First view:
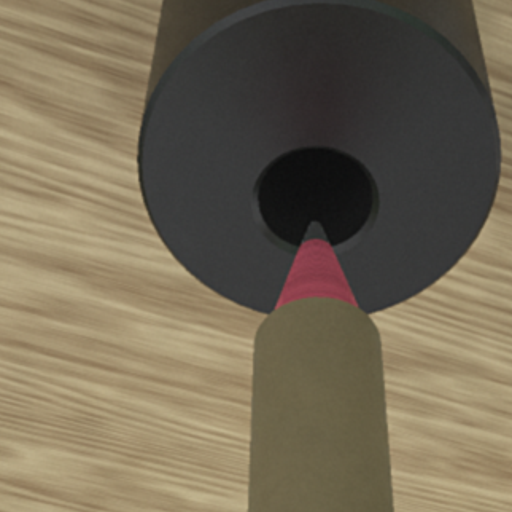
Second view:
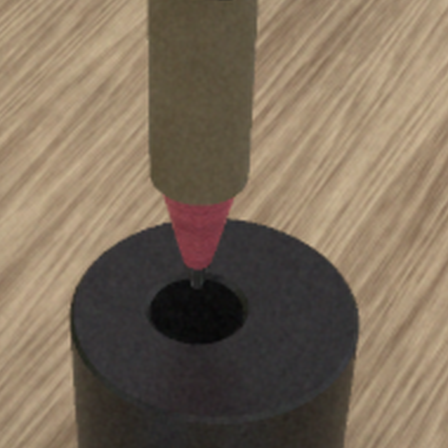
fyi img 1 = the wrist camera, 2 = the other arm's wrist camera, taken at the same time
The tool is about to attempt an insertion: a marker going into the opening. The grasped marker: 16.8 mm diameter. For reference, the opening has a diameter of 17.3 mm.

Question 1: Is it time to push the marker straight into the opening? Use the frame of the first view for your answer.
Yes. It's lined up and straight, so push it straight in.

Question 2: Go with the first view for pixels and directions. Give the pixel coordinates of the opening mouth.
(315, 204)

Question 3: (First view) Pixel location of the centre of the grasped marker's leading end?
(315, 226)

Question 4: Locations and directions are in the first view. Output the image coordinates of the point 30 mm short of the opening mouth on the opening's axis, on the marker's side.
(316, 339)

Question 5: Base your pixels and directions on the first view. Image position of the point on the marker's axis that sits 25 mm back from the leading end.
(317, 341)

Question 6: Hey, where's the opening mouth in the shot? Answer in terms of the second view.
(196, 307)

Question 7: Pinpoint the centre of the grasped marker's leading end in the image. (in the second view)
(196, 286)

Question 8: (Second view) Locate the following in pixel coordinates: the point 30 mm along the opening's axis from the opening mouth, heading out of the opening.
(199, 179)

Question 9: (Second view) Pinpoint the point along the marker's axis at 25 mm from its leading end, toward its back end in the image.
(199, 178)

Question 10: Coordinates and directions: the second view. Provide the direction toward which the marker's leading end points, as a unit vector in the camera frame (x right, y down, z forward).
[-0.07, 0.65, 0.76]

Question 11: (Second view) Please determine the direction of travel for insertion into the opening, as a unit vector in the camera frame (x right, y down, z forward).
[-0.07, 0.65, 0.75]

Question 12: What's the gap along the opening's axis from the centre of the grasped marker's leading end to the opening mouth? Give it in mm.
5.2 mm

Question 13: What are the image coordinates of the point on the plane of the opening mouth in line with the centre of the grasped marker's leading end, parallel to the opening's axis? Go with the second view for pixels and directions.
(196, 306)

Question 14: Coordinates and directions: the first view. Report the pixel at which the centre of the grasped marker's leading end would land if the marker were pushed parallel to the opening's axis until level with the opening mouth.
(314, 205)
